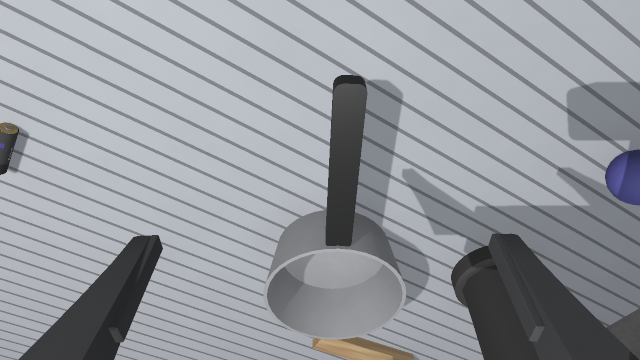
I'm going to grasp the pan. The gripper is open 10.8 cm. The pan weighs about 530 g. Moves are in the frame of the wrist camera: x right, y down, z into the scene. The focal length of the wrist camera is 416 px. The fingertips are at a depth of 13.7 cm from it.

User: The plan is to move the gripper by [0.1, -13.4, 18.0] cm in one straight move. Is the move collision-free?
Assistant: No

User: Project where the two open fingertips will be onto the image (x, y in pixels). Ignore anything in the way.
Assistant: [252, 31] and [394, 29]

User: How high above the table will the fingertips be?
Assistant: -1.7 cm

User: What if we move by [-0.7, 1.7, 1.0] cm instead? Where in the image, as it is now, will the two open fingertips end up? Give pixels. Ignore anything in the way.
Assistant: [151, 283] and [457, 282]

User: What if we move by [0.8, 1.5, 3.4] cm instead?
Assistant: [211, 265] and [474, 264]
